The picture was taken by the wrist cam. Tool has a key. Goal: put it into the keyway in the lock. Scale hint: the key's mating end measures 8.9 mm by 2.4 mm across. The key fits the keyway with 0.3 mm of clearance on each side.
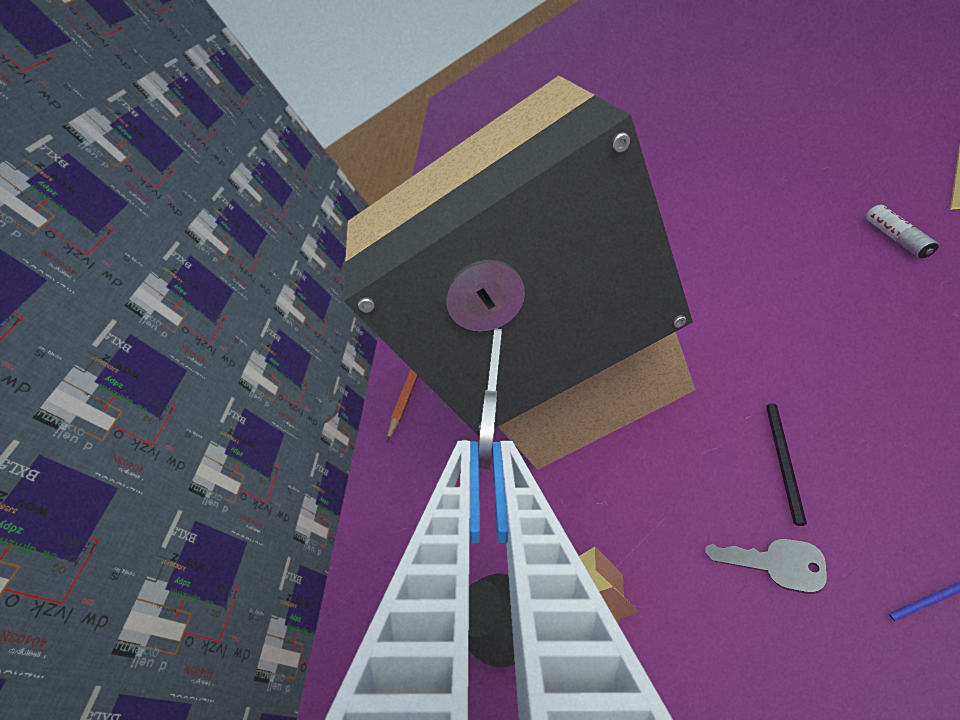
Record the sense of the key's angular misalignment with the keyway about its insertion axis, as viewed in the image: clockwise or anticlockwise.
clockwise
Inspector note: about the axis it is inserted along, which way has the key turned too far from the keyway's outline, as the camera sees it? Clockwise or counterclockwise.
clockwise
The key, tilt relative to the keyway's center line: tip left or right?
right
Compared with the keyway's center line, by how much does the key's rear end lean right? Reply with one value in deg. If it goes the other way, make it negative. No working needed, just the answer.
-21.1
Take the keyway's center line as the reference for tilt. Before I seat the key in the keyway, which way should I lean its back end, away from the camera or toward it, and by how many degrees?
Toward the camera, by 11.7 degrees.
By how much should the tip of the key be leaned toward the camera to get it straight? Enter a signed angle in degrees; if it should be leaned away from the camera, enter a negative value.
-11.7°
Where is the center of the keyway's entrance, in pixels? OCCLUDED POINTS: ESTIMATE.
(486, 298)
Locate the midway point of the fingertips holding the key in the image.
(485, 447)
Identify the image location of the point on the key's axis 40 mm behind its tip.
(486, 443)
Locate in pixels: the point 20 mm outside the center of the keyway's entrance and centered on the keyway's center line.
(498, 331)
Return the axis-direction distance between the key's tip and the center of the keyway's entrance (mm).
20 mm
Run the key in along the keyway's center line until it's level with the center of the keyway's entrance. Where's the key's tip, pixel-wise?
(486, 299)
